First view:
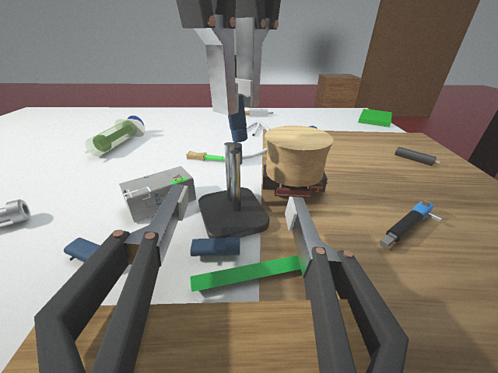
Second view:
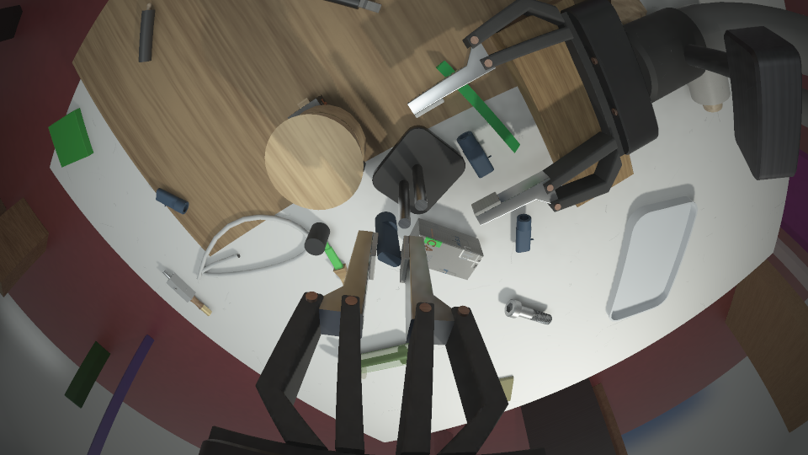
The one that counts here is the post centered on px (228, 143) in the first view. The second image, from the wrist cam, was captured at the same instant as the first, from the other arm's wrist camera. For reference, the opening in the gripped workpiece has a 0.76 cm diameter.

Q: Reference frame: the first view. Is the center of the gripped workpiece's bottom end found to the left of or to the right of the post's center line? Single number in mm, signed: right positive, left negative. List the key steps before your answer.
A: Leading end at (240, 139), post at (228, 143)
Gap along the axis ≈ 0.9 mm
Pushed straight on, it lands at (240, 140)
Its miss has a component of 11.3 px right
Scale that way ≈ 1.27 px/mm
Offset = 11.3 / 1.27 = 8.9 mm
=> 8.9
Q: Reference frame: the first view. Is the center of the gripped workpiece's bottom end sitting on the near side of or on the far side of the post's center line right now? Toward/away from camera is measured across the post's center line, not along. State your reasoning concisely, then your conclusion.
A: The first view: leading end at (240, 139), post at (228, 143)
The second view: leading end at (385, 220), post at (404, 223)
Let g be the gap along the axis, d the offset away from the first view's camera, and s the offset to the right in the first view
s ≈ 8.9 mm
In the first view it looks 3.6 mm out along the axis: 0.92 g + 0.39 d - 0.01 s = 3.6
In the second view it looks -11.0 mm across the axis (right is positive): -0.82 d - 0.58 s = -11.0
Solving: g = 1.0 mm, d = 7.1 mm
=> far side
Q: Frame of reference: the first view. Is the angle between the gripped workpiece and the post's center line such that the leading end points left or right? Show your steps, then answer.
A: Leading end at (240, 139)
20 mm back along its center line: (236, 114)
If it were straight, that would be at (239, 113)
The difference has a component of 3.3 px left
At about 1.33 px/mm, that's 3.3 / 1.33 = 2.5 mm
Its tail end leans asin(2.5 / 20) = 7° that way, so its leading end points right
=> right
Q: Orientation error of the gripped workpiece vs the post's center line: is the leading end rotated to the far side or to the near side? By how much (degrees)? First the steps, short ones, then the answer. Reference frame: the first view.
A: If it were straight, the gripped workpiece would be seen about 68° from end-on
It's seen about 66° from end-on
Its tail end leans 68 - 66 = 2° to the near side, so its leading end points to the far side
=> far side, 2 degrees
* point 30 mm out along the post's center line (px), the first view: (227, 104)
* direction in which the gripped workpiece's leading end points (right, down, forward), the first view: [0.11, 0.80, 0.59]
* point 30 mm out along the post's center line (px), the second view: (404, 255)
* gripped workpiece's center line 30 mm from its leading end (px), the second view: (389, 254)
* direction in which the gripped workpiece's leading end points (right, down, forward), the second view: [-0.11, -0.61, 0.79]
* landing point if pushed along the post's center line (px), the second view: (385, 219)
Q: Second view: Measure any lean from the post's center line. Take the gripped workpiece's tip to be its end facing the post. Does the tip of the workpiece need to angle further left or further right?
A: Further right
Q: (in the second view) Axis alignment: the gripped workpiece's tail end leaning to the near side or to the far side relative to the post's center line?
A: far side
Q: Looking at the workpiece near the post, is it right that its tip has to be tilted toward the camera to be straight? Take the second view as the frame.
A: No
